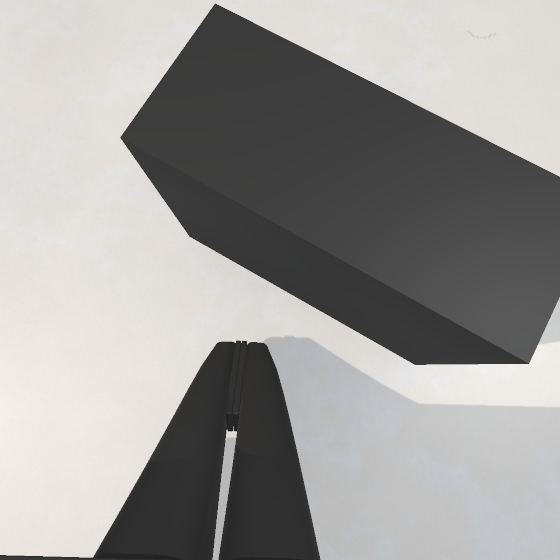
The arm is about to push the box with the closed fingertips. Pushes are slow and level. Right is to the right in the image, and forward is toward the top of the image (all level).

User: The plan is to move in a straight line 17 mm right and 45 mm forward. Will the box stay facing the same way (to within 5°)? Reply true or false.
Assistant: false
